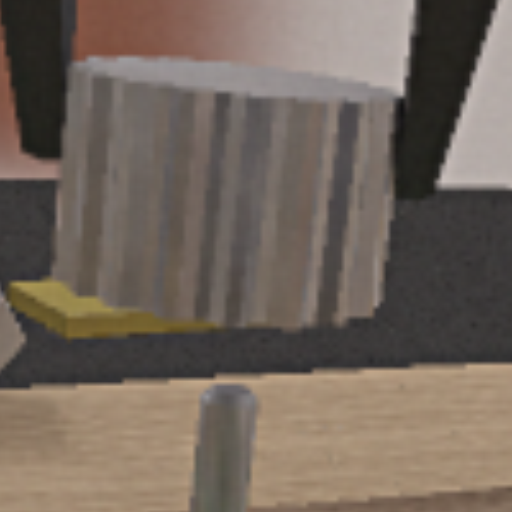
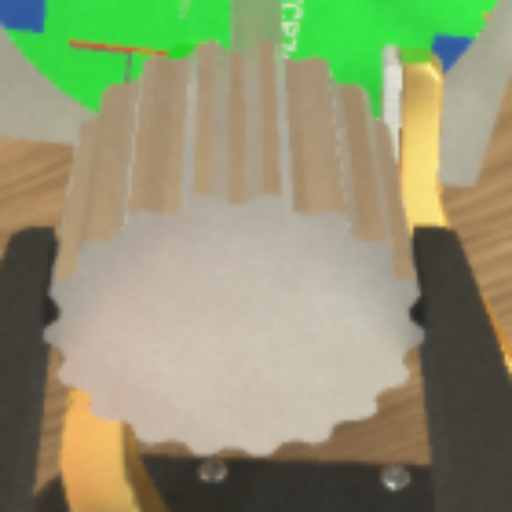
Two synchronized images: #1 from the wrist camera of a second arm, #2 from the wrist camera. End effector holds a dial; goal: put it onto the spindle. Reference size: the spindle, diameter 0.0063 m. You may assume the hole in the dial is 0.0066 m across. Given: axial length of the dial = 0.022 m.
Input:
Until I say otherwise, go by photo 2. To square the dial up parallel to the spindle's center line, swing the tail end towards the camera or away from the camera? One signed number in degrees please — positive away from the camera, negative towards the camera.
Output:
0
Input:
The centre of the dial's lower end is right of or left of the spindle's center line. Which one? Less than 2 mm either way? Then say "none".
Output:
left
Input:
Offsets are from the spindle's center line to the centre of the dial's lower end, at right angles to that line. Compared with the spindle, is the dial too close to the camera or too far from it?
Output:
Too far
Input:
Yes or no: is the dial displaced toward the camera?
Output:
No
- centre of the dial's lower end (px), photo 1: [215, 284]
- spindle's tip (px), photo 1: [231, 388]
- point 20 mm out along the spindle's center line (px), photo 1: [250, 205]
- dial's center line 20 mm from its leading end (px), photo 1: [234, 92]
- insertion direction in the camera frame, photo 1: [-0.09, 0.94, 0.34]
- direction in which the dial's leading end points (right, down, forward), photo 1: [-0.09, 0.94, 0.34]
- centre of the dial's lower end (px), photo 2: [234, 171]
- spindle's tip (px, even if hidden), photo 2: [258, 81]
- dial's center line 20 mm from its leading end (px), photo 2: [234, 321]
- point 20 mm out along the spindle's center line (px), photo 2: [261, 205]
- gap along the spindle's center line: 11.8 mm
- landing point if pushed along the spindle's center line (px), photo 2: [234, 100]
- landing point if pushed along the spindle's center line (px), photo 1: [204, 393]
